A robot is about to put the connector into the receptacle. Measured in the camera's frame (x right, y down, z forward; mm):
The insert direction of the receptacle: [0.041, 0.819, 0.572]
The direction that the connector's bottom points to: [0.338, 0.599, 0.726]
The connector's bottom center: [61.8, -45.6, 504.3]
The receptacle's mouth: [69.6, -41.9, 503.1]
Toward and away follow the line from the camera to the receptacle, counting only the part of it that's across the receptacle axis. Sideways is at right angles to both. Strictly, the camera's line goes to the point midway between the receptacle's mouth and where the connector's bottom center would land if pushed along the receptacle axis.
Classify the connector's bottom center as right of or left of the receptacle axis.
Left
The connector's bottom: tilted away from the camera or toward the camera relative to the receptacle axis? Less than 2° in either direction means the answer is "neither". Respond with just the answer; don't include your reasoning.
Away
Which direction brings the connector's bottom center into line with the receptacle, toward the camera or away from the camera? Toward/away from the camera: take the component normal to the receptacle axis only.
Toward
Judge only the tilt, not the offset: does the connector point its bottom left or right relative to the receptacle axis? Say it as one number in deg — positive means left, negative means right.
-15
